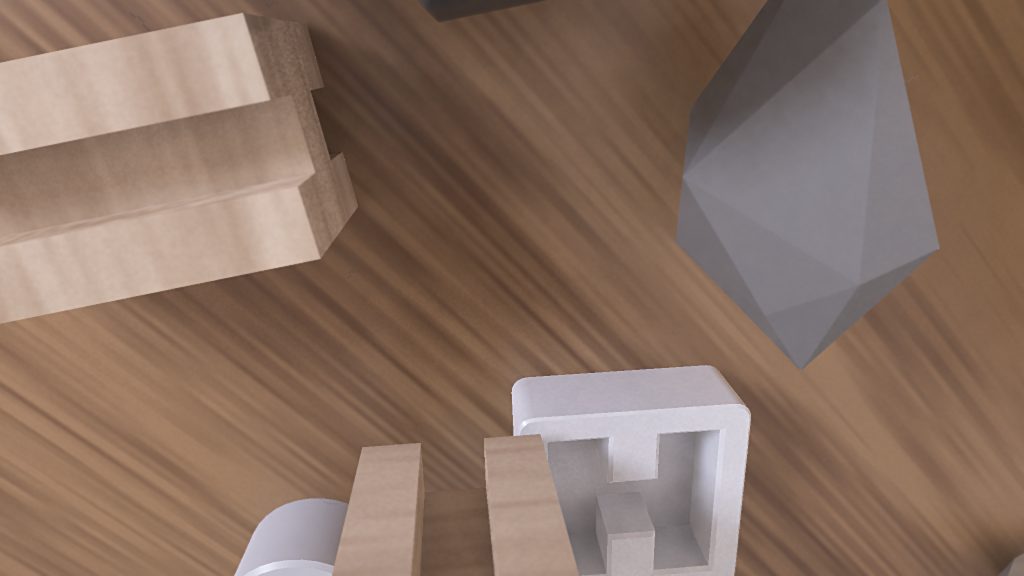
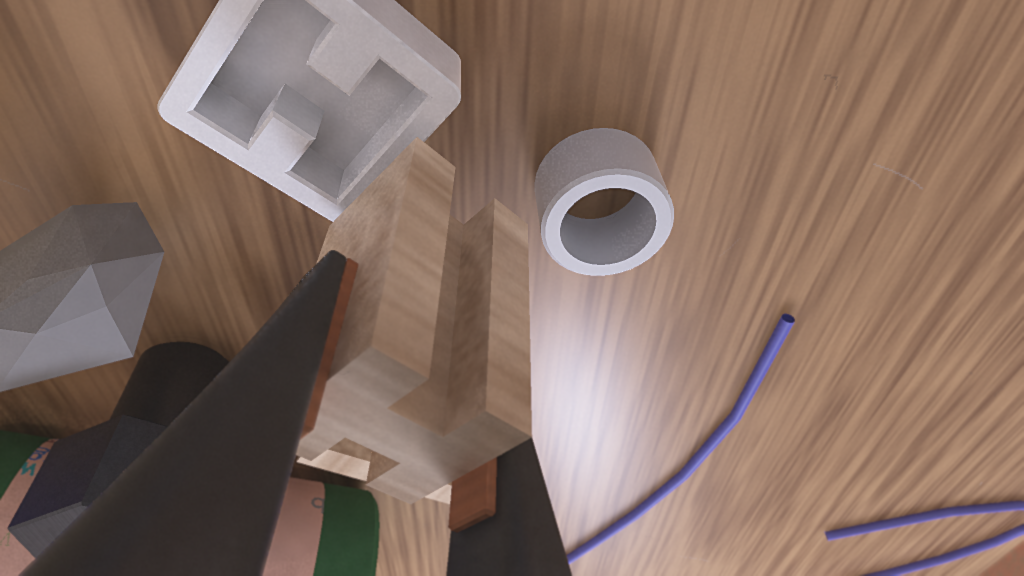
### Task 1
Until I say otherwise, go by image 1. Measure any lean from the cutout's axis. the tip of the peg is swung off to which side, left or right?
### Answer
left
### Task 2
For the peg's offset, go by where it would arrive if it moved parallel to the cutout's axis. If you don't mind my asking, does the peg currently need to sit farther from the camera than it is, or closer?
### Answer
farther
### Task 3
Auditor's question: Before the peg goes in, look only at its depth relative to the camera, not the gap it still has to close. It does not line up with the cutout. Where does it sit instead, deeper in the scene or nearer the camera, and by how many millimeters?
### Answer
Nearer the camera, 7.6 mm
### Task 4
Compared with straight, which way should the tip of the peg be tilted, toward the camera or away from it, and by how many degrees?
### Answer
Toward the camera, 3°
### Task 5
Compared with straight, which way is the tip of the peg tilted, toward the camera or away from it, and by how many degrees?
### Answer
Away from the camera, 3°
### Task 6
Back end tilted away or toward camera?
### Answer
toward
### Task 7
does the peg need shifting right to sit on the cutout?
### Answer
yes
